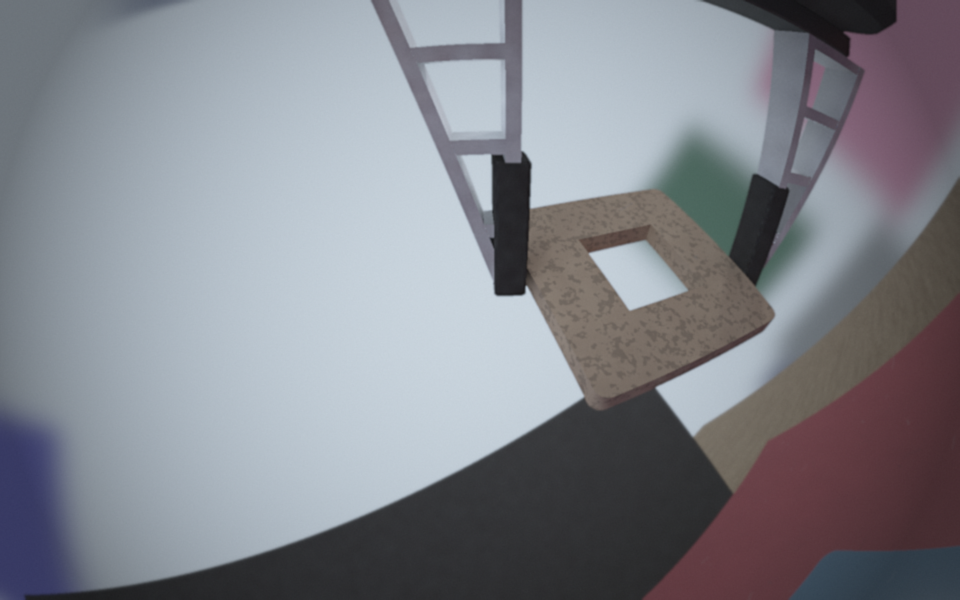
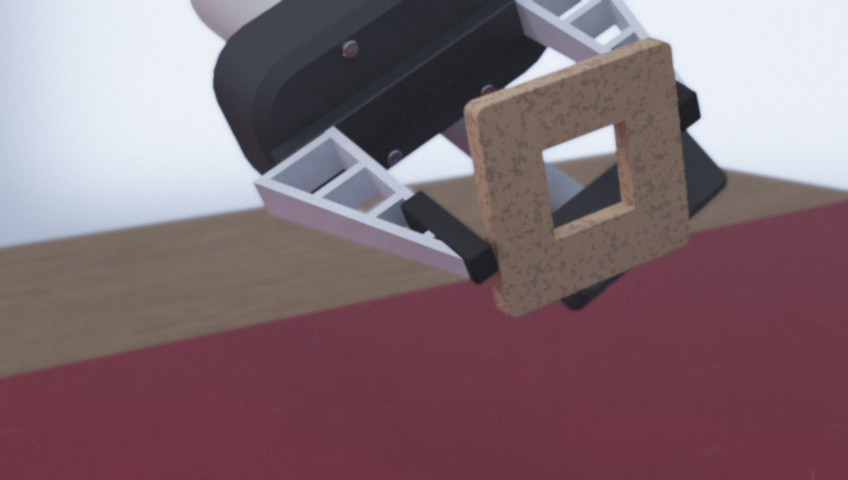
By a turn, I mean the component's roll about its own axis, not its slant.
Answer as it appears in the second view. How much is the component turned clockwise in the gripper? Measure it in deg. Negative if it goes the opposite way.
15
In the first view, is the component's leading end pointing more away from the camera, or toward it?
away
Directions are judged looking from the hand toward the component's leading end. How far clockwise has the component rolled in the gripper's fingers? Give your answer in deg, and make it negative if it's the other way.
-15
